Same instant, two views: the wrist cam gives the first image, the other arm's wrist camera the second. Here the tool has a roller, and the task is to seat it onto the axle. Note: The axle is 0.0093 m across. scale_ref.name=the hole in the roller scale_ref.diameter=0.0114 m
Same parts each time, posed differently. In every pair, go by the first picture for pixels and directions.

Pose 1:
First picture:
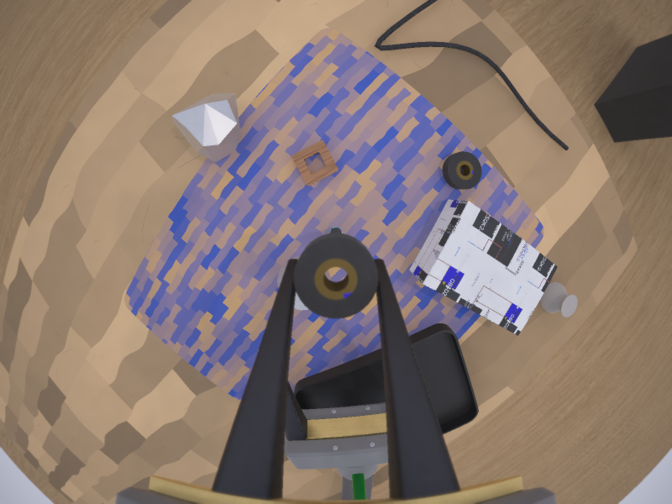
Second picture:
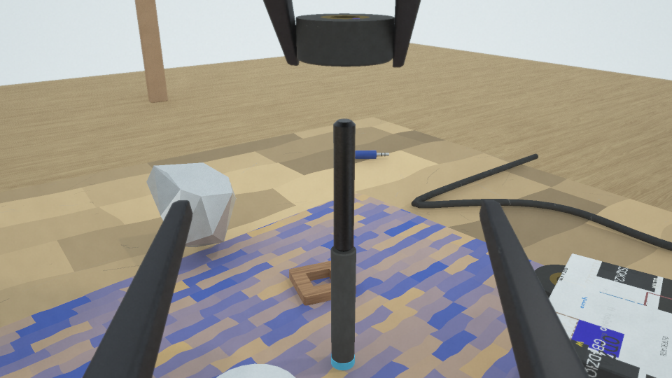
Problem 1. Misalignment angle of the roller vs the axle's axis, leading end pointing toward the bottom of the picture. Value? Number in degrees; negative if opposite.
0
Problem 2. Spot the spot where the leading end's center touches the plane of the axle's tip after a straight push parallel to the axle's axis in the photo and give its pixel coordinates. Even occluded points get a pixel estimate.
(336, 260)

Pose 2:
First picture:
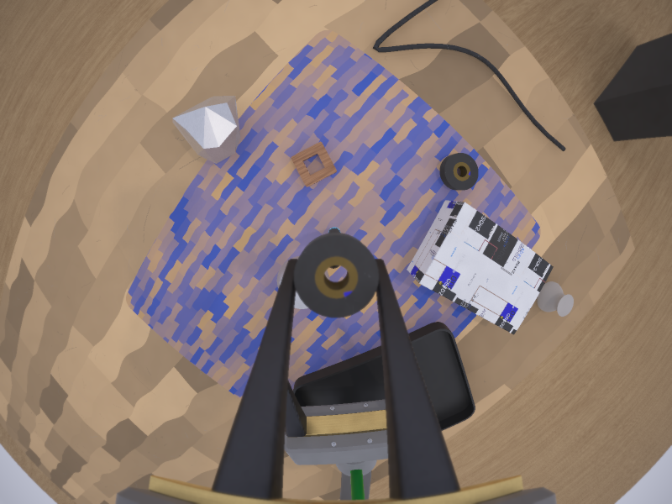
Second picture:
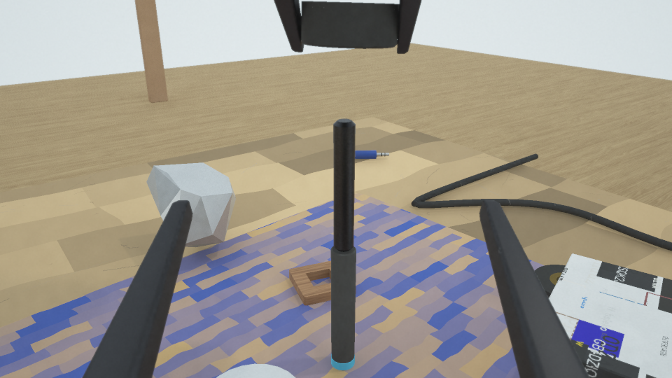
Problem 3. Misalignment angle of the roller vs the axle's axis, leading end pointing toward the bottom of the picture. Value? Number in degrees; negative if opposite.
+3
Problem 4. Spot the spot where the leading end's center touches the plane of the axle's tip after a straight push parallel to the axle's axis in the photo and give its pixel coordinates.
(335, 257)

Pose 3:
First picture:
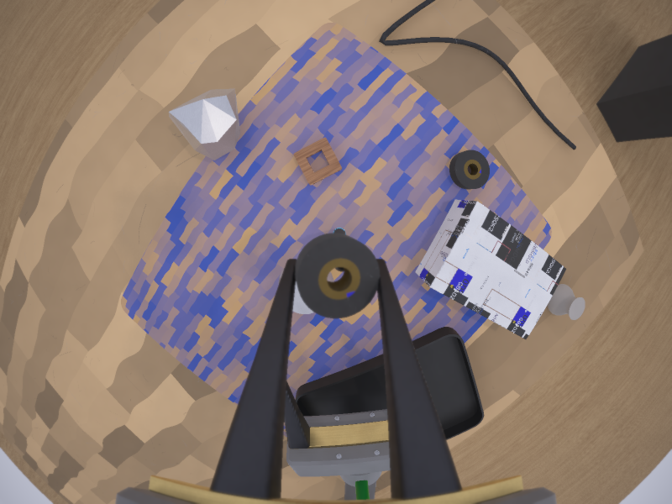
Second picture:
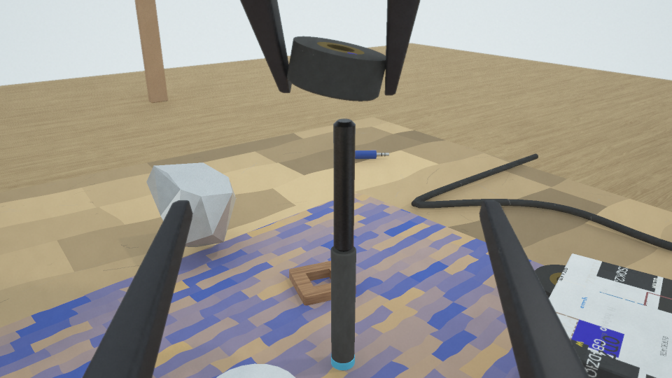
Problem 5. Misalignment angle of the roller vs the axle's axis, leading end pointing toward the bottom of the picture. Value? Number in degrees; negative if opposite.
0
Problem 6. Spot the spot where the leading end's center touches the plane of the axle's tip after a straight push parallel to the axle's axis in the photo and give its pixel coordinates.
(333, 264)
